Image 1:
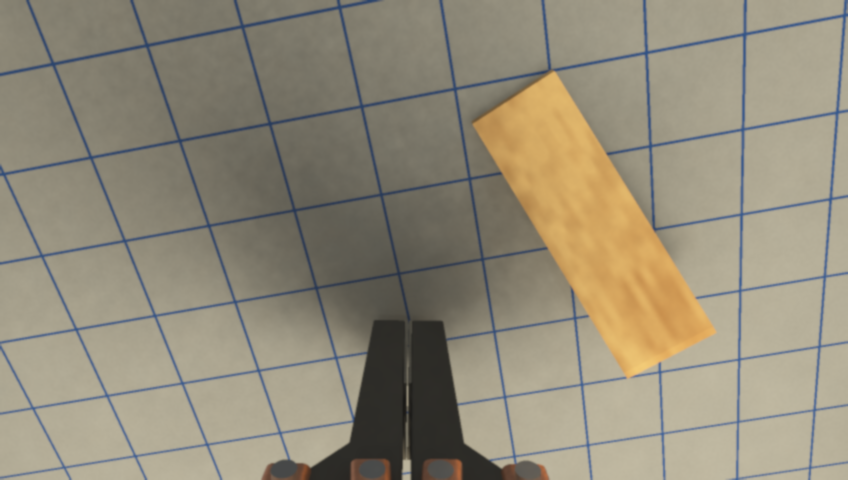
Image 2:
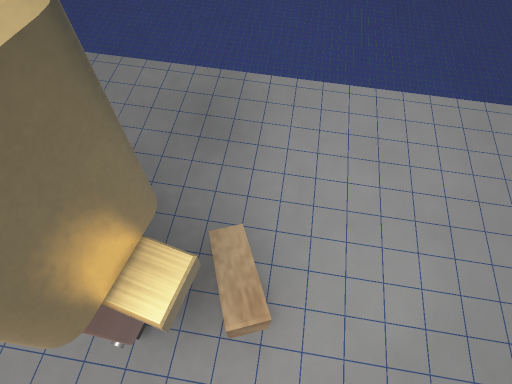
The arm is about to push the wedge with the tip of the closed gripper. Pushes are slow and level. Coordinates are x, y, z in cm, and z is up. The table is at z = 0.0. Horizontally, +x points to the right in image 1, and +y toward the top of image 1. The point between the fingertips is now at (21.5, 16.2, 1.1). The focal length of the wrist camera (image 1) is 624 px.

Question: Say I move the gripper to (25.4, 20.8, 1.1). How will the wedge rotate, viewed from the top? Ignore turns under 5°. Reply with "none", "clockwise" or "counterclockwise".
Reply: clockwise
